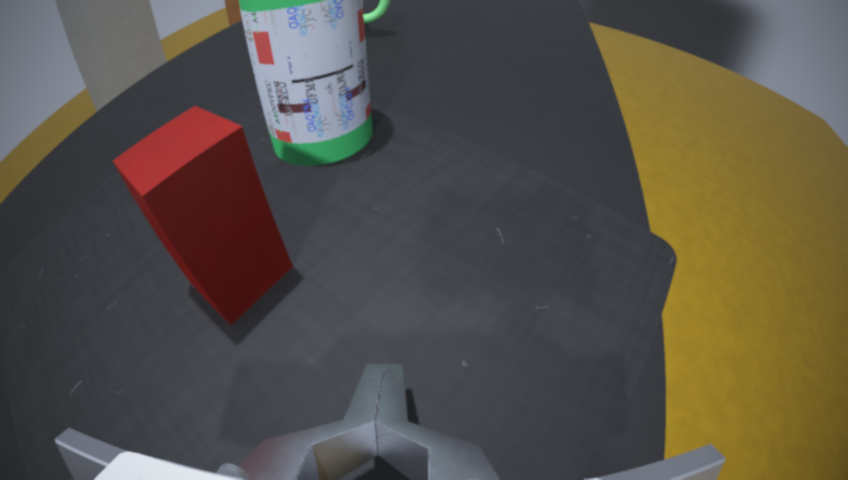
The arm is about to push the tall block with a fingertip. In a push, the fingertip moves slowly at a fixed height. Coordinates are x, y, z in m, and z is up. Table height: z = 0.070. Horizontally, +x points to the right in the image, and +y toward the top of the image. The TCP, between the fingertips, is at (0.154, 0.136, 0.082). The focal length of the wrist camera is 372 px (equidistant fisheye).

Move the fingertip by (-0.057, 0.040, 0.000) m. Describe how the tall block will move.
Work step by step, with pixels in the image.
The push goes from (385, 380) to (246, 271).
In the image, it goes mostly left.
The center of mass is at (207, 219). Projected to the push's height, it's at (228, 256).
The push's line passes through the center of mass.
Pushing left, through the center of mass, slides it with almost no turn.
Answer: It slides along with almost no turn.

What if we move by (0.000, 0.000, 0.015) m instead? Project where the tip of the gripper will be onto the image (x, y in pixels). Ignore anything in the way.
(380, 360)

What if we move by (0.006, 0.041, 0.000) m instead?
(408, 272)

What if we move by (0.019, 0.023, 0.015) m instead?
(448, 291)

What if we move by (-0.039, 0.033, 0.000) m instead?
(285, 287)

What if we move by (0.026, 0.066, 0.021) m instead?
(463, 181)
